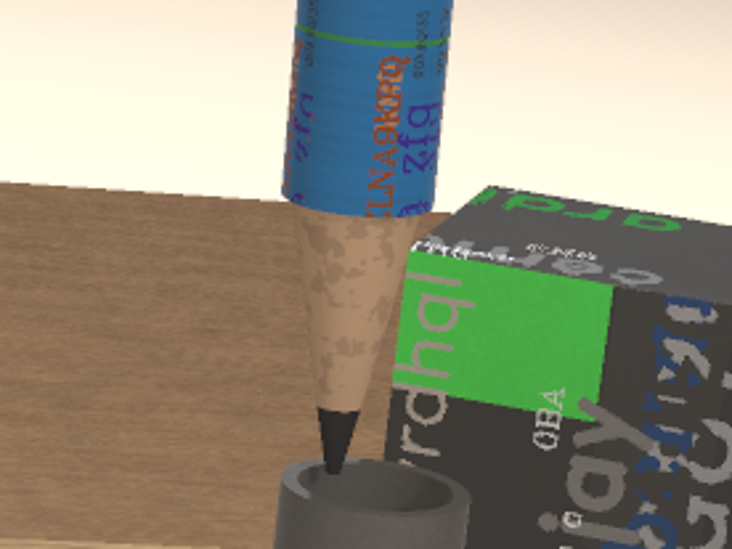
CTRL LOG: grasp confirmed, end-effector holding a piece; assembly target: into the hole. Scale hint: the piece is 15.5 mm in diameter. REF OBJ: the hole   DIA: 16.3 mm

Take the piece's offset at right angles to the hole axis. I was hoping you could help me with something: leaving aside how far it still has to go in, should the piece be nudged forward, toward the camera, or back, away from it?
forward
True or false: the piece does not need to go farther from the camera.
True
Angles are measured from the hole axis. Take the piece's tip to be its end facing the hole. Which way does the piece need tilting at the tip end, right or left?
Left
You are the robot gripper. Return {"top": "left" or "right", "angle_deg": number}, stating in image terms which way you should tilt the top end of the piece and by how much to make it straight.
{"top": "right", "angle_deg": 2}
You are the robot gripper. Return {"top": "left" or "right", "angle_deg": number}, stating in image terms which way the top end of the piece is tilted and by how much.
{"top": "left", "angle_deg": 2}
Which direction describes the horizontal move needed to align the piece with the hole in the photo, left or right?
Right
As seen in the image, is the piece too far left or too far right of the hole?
Too far left
